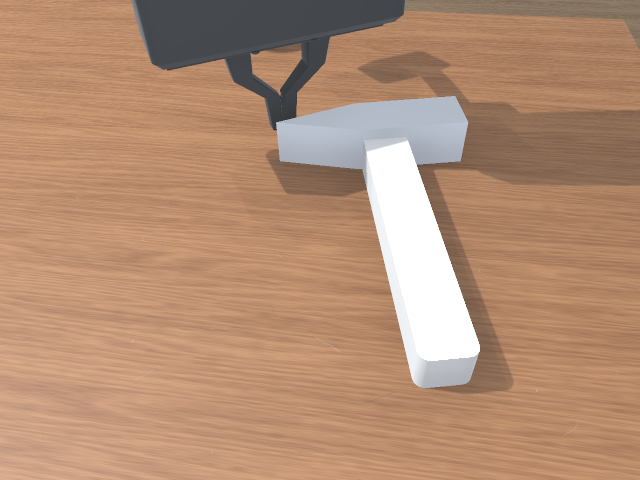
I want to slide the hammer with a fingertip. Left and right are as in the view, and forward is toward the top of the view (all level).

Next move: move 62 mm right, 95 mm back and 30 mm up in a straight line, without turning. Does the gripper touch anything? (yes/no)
yes
